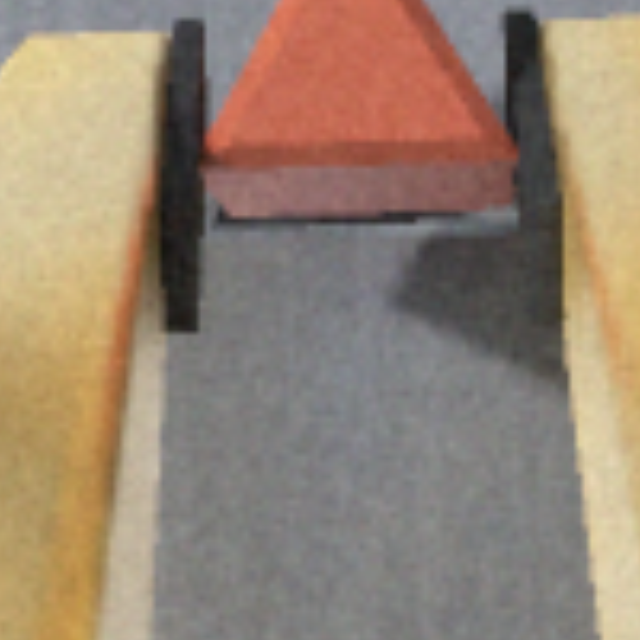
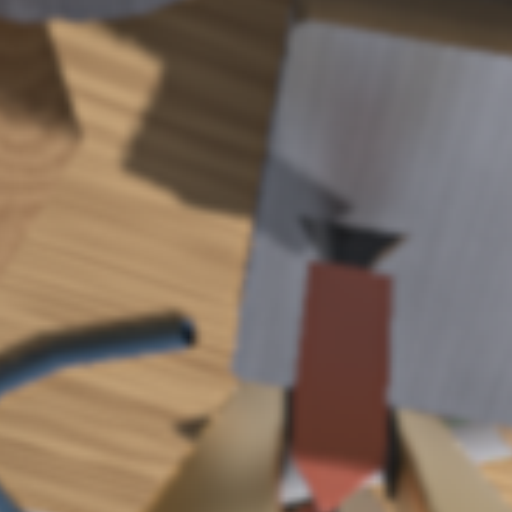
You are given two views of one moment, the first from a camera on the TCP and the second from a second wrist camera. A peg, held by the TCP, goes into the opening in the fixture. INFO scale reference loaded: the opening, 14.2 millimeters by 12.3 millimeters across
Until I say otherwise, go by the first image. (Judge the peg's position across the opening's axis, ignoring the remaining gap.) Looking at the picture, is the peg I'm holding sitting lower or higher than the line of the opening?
lower
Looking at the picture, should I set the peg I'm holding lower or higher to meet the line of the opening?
higher
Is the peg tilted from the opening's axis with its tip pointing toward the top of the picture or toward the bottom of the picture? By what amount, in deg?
0°
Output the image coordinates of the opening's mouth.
[369, 128]
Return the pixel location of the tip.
[368, 133]
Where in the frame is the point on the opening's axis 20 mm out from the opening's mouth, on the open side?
[362, 95]
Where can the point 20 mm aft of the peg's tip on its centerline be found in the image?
[360, 100]
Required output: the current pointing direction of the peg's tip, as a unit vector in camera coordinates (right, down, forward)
[0.05, 0.20, 0.98]
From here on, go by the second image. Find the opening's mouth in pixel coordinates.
[348, 251]
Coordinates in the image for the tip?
[346, 282]
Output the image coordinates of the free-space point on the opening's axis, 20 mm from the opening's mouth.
[341, 346]
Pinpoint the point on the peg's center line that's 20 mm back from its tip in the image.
[338, 385]
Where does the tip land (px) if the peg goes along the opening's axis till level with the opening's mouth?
[349, 247]
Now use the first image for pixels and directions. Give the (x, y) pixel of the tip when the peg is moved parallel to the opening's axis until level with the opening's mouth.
[370, 145]
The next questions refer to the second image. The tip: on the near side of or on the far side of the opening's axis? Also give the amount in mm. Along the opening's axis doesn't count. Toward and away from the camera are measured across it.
near side, 1 mm
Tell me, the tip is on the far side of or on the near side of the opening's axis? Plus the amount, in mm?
near side, 1 mm
